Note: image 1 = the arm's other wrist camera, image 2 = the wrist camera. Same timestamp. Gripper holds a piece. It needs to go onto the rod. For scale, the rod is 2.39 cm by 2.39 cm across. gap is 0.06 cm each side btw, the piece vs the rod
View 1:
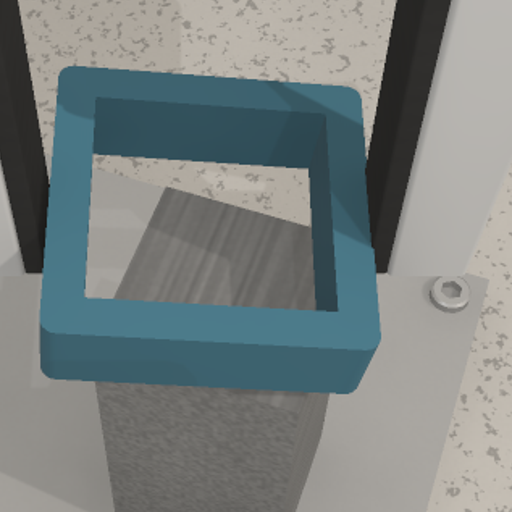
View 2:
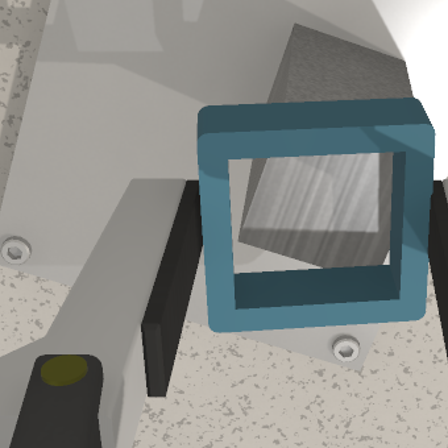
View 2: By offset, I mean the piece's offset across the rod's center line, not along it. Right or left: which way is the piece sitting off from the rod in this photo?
left
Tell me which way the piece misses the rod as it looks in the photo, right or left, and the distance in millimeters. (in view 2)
Left, 3.1 millimeters
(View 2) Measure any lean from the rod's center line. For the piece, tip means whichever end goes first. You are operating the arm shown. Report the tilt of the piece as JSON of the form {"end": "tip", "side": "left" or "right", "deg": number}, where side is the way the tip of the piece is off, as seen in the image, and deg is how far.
{"end": "tip", "side": "left", "deg": 6}
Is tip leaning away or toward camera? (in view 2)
toward
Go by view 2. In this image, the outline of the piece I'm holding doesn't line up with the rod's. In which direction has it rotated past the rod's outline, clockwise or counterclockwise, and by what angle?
Counterclockwise, 20°.
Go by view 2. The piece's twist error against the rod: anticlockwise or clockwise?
The twist error is anticlockwise.
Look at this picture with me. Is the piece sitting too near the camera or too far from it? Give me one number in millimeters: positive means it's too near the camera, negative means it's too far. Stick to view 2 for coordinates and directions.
+2.4 mm
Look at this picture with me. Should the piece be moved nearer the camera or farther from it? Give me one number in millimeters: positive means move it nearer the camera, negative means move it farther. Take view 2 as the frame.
-2.4 mm
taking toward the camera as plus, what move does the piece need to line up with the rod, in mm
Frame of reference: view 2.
-2.4 mm
